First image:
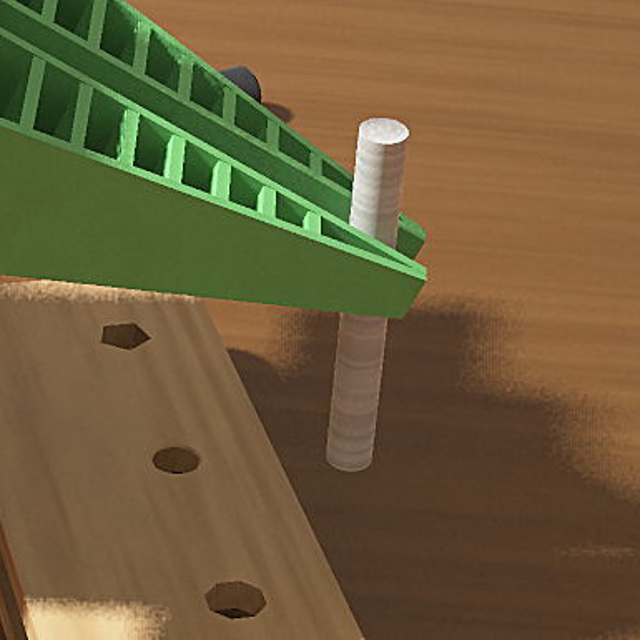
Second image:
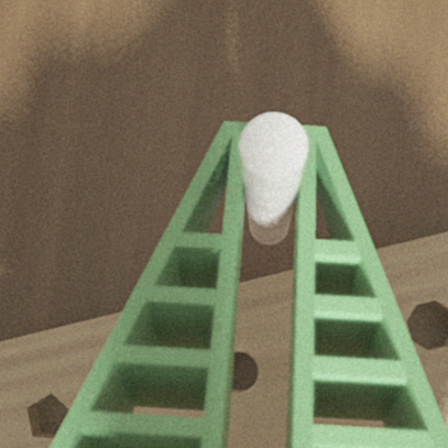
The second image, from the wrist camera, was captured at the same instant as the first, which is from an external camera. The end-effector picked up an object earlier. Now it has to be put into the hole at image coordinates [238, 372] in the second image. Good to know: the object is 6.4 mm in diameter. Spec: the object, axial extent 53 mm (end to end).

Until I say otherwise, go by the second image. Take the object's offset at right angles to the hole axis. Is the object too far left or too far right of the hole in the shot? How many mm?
Right, 5.5 mm
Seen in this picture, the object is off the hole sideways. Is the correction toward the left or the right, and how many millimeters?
Toward the left, 5.5 mm
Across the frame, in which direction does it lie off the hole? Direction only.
right
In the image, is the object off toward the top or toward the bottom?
Top
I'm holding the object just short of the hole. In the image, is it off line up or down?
up
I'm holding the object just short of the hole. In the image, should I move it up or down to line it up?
down
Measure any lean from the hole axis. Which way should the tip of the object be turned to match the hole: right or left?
Right
